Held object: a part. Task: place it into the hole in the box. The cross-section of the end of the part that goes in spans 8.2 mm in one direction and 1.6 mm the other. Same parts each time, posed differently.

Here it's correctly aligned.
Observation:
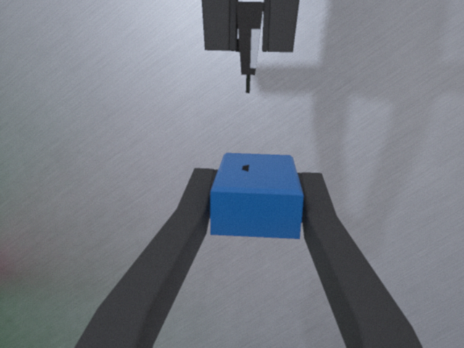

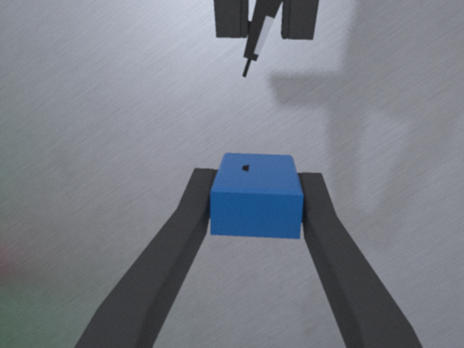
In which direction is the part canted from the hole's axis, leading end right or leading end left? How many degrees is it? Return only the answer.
17° left

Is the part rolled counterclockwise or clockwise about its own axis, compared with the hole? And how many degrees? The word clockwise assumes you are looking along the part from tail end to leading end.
1° counterclockwise

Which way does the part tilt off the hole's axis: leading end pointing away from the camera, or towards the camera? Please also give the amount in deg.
2° away

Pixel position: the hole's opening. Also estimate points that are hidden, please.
[245, 167]

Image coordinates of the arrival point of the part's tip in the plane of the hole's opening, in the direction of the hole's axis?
[241, 167]

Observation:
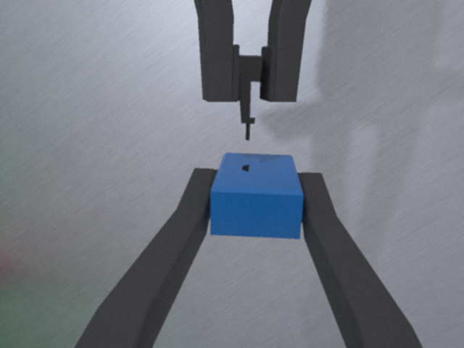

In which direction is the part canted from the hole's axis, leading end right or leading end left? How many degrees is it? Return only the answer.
0°

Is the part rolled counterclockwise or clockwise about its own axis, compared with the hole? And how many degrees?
0°

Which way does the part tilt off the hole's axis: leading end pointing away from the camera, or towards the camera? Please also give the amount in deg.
0°

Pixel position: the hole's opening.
[245, 167]

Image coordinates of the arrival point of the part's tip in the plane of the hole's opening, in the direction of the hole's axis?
[246, 167]

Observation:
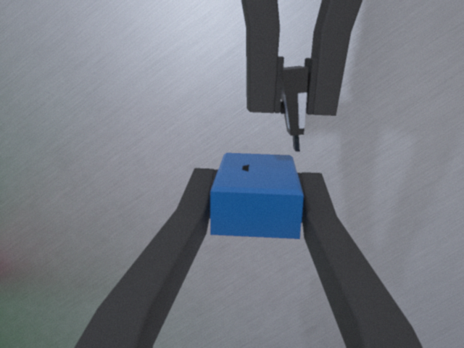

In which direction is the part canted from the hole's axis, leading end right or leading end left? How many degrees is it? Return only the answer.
7° right

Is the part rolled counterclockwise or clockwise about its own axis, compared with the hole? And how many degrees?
5° counterclockwise

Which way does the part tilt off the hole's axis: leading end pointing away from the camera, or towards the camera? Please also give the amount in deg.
0°

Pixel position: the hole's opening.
[245, 167]

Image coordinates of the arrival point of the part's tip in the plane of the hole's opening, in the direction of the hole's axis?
[294, 170]
